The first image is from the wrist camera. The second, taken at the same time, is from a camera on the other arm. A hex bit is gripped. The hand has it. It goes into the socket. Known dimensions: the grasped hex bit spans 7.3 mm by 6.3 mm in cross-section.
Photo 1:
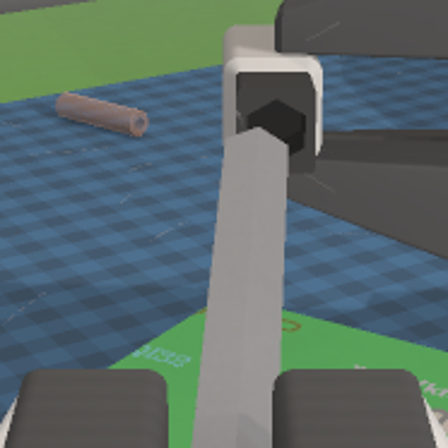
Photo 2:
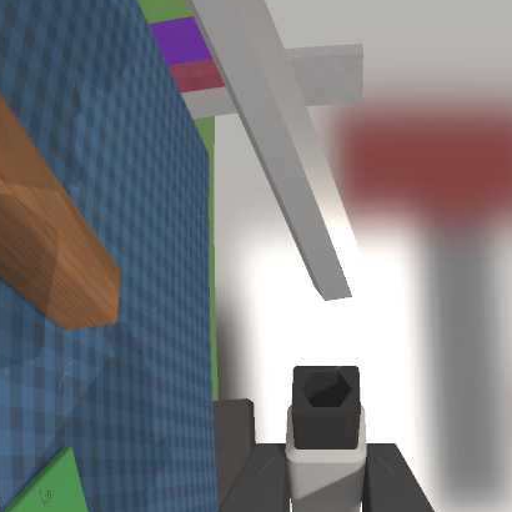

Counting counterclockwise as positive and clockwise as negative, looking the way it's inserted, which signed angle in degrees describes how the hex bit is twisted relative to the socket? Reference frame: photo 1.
-6°

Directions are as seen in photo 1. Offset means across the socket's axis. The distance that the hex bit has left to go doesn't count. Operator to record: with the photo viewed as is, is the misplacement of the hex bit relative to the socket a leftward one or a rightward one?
Leftward

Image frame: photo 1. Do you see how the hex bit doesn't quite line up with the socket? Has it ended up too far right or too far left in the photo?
It's ended up too far left.

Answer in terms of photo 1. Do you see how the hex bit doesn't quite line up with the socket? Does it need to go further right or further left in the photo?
It needs to go further right.

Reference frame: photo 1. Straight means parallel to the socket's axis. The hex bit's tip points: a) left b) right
b

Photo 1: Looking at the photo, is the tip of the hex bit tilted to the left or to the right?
To the right.

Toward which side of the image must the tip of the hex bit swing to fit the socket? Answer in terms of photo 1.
Left

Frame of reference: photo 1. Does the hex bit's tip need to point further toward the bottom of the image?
Yes

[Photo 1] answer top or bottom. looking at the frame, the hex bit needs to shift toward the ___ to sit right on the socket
bottom

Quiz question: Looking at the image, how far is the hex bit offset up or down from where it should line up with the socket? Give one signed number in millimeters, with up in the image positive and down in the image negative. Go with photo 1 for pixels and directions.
+2.1 mm

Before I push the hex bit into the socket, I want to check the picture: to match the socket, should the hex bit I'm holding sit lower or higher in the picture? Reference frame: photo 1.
lower
